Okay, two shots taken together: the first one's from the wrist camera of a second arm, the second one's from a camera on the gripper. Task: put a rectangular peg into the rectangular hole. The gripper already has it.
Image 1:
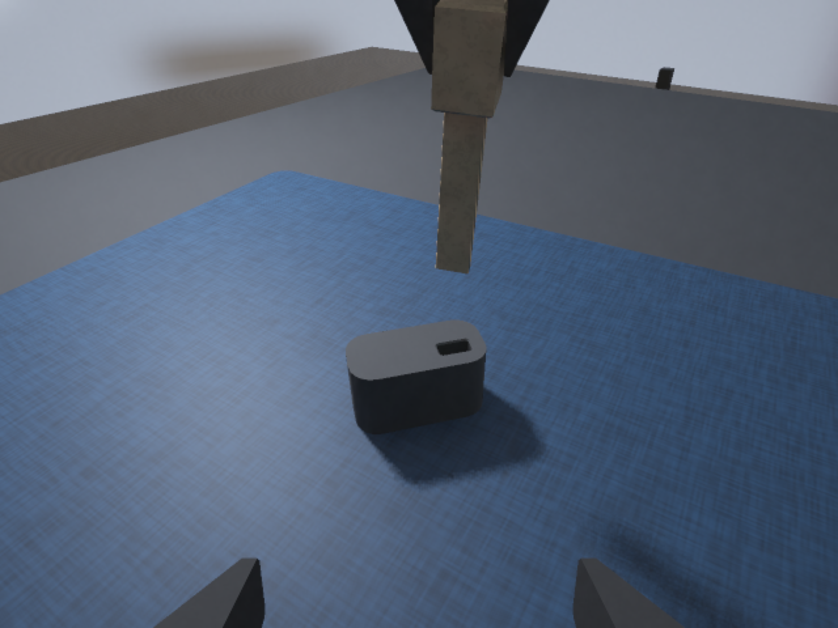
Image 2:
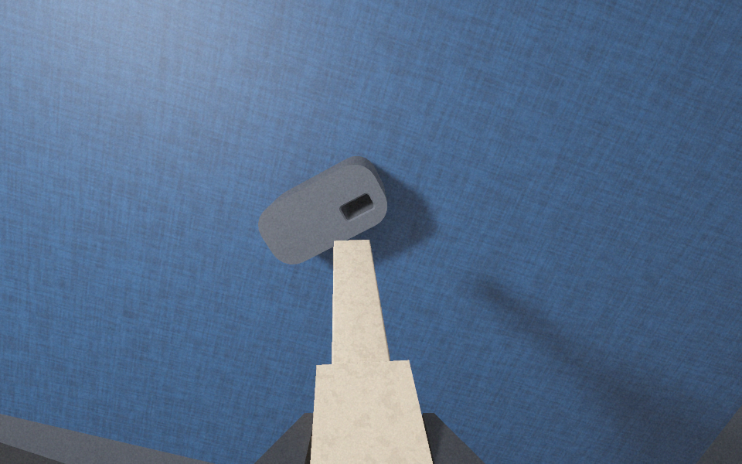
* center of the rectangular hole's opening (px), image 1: (454, 346)
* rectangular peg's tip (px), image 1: (453, 266)
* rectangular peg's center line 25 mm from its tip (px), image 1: (457, 213)
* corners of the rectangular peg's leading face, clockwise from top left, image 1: (438, 259), (470, 265), (468, 274), (435, 268)
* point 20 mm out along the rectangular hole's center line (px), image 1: (455, 311)
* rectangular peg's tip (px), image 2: (352, 247)
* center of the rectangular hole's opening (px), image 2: (357, 207)
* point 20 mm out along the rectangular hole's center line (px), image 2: (356, 219)
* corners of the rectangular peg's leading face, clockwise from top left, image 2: (333, 240), (369, 239), (369, 253), (334, 254)
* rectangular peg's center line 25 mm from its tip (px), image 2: (354, 285)
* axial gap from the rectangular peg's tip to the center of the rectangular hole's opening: 44 mm
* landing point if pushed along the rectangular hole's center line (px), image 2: (356, 215)
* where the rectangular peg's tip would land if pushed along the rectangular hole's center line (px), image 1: (451, 351)
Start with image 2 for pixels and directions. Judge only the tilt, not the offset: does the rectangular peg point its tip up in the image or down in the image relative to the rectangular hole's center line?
up
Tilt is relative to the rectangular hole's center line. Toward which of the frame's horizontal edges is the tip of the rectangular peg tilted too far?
Toward the top edge
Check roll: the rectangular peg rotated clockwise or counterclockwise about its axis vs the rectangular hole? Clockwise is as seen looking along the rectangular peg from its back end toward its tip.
clockwise
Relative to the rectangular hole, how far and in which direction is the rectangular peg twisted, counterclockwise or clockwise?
It's twisted 28° clockwise.
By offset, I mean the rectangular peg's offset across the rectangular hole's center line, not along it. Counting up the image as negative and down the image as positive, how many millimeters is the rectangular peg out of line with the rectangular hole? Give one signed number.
+4 mm
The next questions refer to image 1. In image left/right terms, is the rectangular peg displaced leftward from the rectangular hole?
Yes
